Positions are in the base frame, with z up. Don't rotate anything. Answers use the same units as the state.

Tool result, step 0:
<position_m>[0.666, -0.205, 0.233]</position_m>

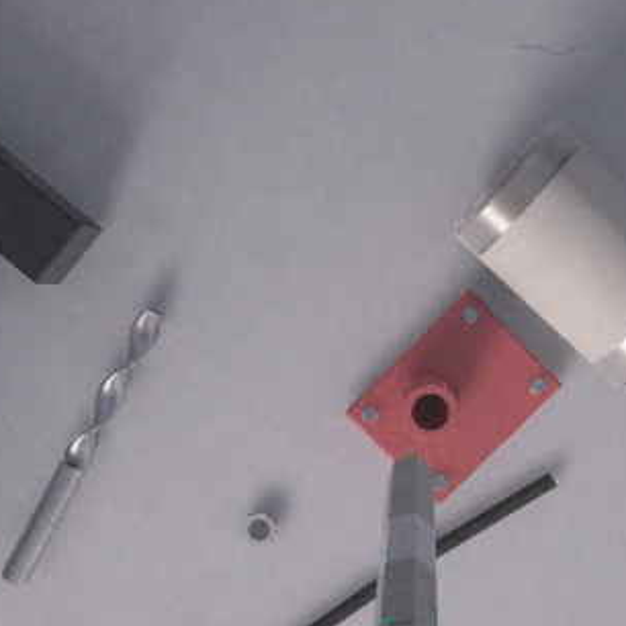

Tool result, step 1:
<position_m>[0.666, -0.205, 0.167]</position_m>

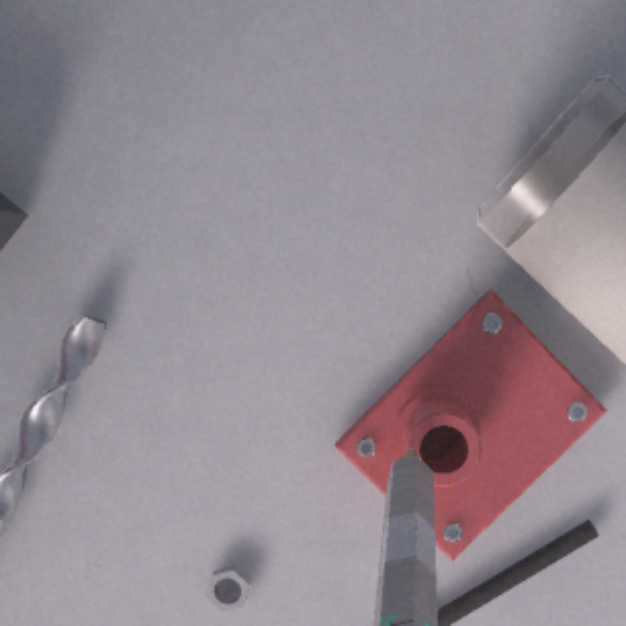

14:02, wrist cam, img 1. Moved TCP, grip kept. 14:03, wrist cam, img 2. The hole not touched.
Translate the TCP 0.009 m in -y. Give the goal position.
[0.666, -0.214, 0.167]

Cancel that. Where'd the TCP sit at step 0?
[0.666, -0.205, 0.233]
